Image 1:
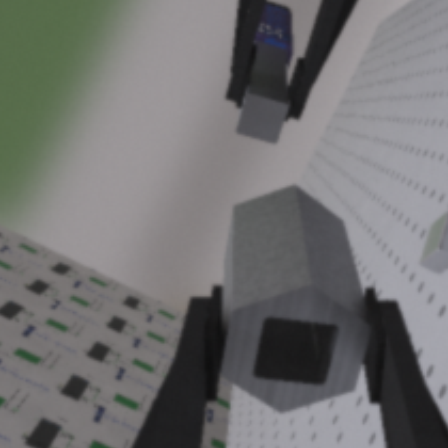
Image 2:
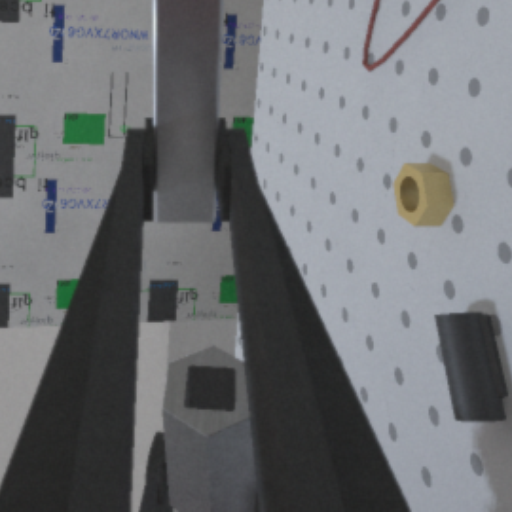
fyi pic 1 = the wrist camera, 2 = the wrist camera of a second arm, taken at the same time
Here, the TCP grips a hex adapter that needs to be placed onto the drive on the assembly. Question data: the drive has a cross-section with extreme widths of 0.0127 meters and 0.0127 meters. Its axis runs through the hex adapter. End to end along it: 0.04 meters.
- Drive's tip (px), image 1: (262, 119)
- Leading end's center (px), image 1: (283, 240)
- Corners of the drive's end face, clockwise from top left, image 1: (246, 92), (289, 105), (276, 144), (235, 133)
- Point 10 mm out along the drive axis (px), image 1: (261, 130)
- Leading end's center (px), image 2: (210, 387)
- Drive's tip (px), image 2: (184, 203)
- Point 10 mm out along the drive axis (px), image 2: (184, 240)
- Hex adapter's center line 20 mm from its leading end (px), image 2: (212, 438)
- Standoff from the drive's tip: 62.2 mm
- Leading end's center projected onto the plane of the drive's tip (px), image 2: (218, 191)
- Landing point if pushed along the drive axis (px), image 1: (282, 140)
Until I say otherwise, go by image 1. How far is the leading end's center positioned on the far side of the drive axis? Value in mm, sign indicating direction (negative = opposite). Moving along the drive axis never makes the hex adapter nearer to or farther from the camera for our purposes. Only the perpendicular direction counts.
6.3
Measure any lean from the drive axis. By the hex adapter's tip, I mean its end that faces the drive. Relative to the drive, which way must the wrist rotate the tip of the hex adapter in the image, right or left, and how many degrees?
Right, 3 degrees
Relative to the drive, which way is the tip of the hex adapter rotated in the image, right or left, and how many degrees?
Left, 3 degrees
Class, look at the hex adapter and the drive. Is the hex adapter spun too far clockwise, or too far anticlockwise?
anticlockwise
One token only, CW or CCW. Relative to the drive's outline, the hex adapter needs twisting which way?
CW
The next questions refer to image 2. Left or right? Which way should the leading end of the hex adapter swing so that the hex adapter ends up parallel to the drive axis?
Right
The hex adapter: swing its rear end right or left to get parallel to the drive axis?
Left
